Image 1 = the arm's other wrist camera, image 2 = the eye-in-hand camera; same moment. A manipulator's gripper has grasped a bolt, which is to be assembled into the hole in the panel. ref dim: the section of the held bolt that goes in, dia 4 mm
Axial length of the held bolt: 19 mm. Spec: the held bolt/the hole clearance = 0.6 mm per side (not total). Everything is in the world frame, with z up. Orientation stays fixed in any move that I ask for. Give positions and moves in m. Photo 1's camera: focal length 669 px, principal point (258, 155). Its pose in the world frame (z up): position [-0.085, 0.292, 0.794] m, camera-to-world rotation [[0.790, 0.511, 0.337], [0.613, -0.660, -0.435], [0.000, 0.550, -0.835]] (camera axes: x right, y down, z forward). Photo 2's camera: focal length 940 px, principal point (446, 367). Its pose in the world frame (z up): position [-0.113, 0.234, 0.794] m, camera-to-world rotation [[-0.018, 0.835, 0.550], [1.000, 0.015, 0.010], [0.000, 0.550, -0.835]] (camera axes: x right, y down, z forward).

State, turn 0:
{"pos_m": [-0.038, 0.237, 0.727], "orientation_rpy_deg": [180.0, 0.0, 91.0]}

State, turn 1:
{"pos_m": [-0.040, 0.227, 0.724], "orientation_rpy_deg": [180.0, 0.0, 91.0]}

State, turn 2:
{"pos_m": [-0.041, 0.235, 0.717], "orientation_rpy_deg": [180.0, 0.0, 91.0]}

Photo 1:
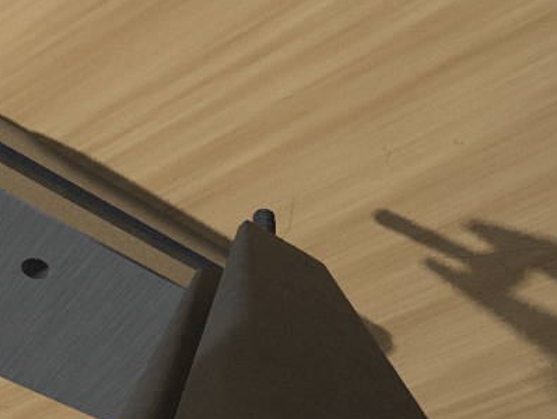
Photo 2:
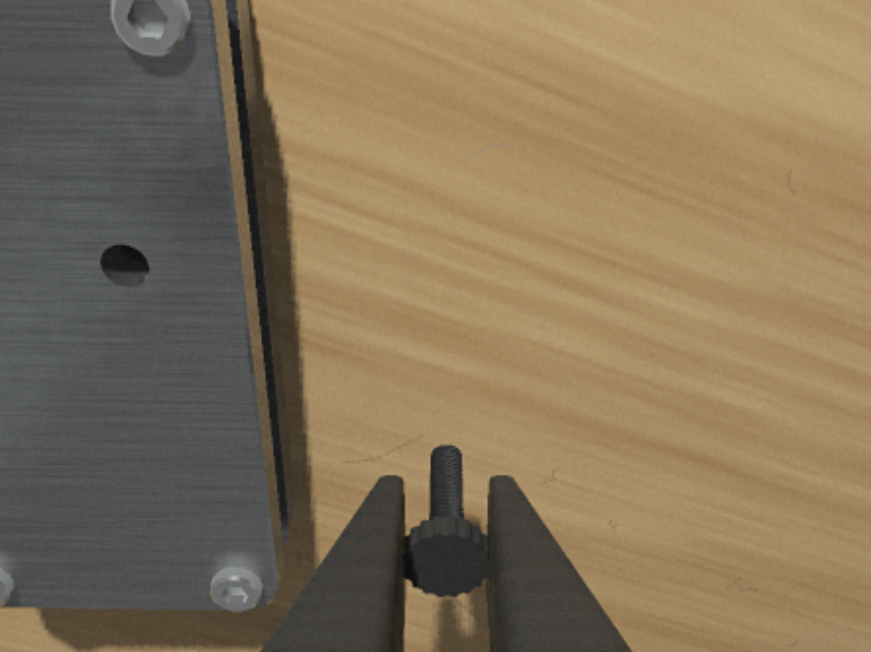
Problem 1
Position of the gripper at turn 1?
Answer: [-0.040, 0.227, 0.724]

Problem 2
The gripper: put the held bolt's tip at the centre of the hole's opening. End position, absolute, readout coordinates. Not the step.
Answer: [-0.067, 0.200, 0.717]

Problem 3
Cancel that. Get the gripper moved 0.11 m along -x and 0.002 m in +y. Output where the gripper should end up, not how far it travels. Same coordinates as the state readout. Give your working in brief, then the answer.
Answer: Now at [-0.041, 0.235, 0.717]
Move by [-0.110, 0.002, 0.000]
x: -0.041 - 0.110 = -0.151
y: 0.235 + 0.002 = 0.237
z: 0.717 + 0.000 = 0.717
Answer: [-0.151, 0.237, 0.717]
